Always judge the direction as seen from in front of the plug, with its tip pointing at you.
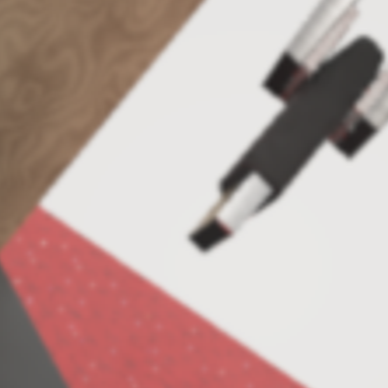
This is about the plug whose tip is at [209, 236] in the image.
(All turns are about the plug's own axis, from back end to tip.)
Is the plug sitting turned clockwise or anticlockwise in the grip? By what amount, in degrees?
9° clockwise
